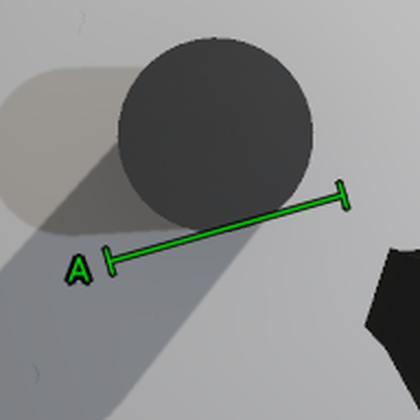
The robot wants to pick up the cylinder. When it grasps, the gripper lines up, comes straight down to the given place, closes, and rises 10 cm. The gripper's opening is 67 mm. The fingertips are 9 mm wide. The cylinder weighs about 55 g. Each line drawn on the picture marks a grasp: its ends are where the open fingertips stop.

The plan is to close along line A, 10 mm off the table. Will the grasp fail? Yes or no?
Yes
